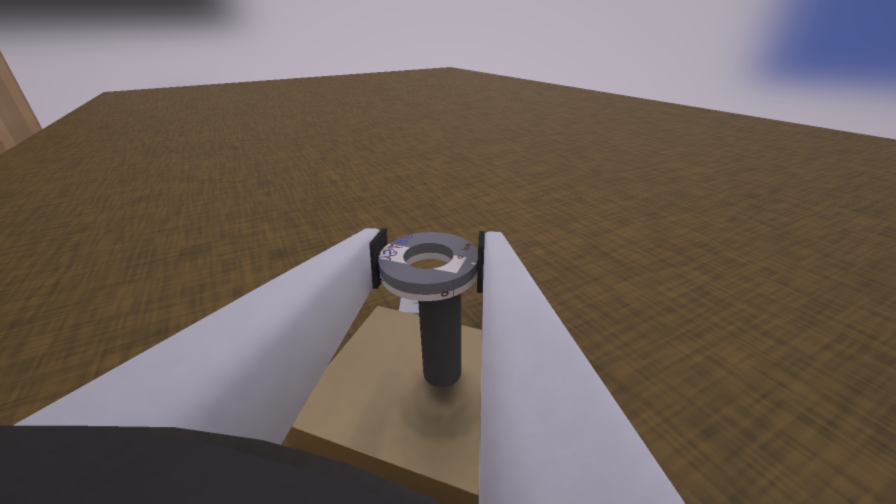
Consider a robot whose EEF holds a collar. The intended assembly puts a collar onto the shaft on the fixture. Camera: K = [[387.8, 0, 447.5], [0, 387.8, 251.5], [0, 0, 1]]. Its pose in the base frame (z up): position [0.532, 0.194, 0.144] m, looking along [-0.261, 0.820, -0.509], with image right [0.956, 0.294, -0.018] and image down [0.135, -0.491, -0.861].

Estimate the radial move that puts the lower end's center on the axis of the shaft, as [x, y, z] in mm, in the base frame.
[2.4, 3.4, 0.0]
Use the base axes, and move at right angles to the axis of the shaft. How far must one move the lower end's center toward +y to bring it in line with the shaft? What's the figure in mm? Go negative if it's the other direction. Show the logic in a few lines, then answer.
Move to the right ≈ 3.4 mm, along [0.94, 0.35, 0.00]
Move away from the viewer ≈ 2.4 mm, along [-0.35, 0.94, 0.00]
y: 3.4 × 0.35 + 2.4 × 0.94 = 3.4 mm
Answer: 3.4
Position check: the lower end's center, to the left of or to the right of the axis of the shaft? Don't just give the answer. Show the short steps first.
Lower end at (429, 271), shaft at (439, 289)
Gap along the axis ≈ 9.6 mm
Pushed straight on, it lands at (430, 293)
Its miss has a component of 9.2 px to the left
Scale that way ≈ 2.69 px/mm
Offset = 9.2 / 2.69 = 3.4 mm
Answer: Left
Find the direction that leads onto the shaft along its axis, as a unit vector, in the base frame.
[0.00, 0.00, -1.00]
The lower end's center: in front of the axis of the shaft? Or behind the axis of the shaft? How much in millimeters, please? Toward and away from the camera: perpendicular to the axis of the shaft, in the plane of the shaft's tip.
2.4 mm in front
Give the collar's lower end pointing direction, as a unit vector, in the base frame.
[0.00, 0.00, -1.00]
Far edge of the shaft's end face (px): (438, 277)
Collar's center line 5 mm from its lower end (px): (428, 259)
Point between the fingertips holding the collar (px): (432, 251)
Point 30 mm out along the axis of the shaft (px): (436, 216)
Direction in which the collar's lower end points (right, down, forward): [0.02, 0.86, 0.51]
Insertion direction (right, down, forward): [0.02, 0.86, 0.51]
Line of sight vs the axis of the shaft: 54°
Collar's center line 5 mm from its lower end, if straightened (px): (428, 259)
